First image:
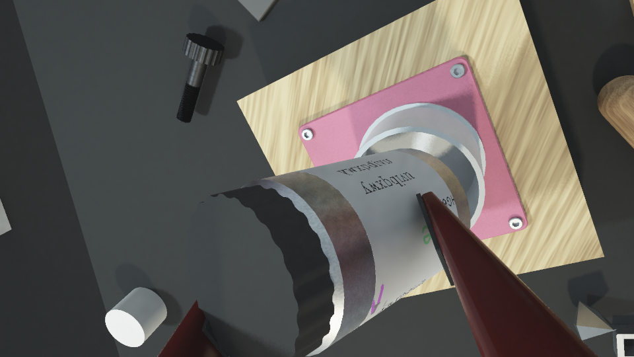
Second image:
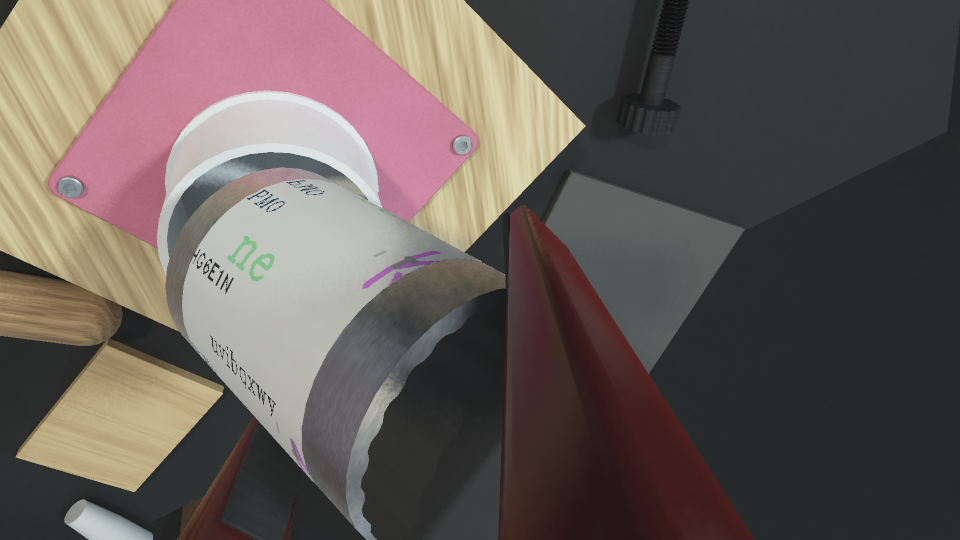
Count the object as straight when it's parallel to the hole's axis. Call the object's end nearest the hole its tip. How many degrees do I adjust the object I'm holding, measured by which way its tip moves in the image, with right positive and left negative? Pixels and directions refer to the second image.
27.0°

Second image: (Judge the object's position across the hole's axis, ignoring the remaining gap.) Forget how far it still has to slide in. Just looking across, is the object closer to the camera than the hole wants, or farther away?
closer

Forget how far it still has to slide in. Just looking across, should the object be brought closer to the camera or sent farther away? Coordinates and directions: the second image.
farther away

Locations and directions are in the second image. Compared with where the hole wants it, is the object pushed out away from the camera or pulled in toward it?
Pulled in

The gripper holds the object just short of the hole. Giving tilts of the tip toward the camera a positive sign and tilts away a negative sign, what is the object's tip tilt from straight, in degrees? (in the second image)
-6.1°

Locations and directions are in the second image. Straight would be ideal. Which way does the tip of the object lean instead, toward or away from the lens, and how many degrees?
Away from the lens, 6.1°

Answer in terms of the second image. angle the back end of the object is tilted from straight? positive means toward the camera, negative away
+6.1°

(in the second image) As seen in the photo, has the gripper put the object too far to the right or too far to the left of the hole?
It has put it too far to the left.

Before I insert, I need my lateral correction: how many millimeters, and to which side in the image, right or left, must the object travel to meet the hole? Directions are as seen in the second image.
2.1 mm, right
